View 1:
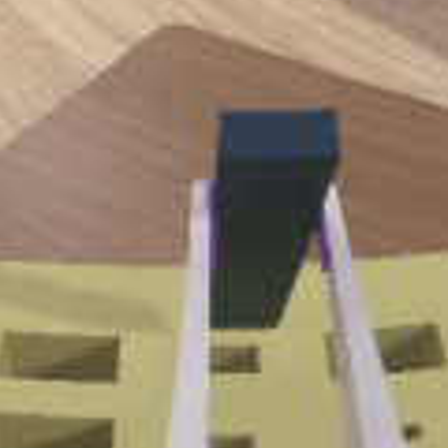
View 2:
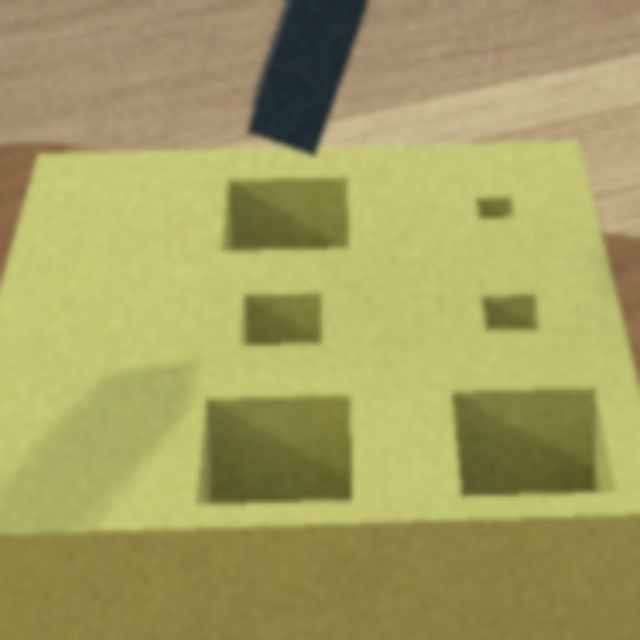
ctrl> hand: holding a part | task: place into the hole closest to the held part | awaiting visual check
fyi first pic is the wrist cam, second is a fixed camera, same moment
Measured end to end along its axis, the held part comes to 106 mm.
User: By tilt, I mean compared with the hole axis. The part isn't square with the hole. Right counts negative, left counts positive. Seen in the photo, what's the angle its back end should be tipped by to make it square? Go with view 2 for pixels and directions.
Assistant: 21°
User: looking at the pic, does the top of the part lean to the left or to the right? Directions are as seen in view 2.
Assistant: right
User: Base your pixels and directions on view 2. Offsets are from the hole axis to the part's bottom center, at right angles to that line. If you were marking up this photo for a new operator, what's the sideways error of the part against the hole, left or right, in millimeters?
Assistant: Right, 1.7 mm
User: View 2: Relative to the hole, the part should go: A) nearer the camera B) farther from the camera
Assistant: A
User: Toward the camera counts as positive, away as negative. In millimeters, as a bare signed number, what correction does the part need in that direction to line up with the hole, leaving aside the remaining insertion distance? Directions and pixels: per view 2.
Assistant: 3.2
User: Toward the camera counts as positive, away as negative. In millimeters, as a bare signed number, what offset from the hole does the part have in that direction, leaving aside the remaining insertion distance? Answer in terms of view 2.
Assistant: -3.2
